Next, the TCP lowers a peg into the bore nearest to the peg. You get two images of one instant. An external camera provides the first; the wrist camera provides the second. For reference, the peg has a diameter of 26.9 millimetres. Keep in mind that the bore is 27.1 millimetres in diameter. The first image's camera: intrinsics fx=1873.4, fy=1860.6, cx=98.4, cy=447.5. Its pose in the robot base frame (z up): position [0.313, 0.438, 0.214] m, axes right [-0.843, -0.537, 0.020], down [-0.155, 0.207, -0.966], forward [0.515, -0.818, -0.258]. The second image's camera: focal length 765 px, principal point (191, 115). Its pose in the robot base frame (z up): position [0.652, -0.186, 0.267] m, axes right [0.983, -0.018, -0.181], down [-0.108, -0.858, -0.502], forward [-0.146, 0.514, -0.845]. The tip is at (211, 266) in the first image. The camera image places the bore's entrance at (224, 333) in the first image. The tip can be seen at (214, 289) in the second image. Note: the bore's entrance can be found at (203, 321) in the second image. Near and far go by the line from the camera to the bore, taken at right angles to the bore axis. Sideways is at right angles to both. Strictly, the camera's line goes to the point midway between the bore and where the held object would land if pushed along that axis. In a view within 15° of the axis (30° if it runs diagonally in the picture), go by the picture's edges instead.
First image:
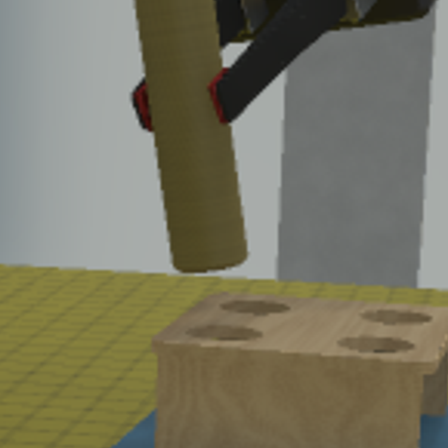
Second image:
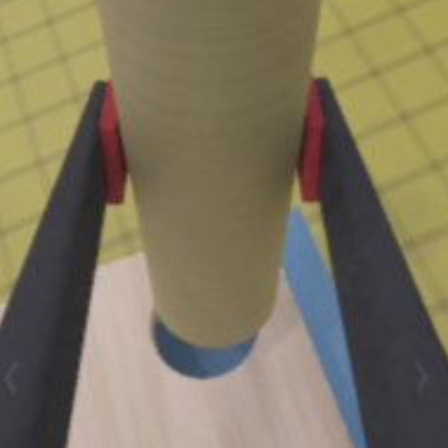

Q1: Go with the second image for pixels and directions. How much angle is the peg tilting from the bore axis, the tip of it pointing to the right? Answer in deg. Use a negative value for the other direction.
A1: -10
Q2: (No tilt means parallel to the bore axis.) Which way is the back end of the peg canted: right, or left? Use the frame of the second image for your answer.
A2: It's canted right.
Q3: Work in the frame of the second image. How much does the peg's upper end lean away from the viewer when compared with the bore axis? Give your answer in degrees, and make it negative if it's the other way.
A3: 0
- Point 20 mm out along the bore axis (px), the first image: (226, 277)
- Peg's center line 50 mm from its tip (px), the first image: (191, 124)
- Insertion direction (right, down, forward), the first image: [-0.02, 0.97, 0.26]
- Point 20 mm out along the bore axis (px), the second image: (188, 296)
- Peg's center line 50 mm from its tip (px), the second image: (212, 167)
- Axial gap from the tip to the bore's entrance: 0.0231 m
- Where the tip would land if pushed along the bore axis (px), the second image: (229, 319)
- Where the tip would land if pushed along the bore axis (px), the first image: (208, 330)
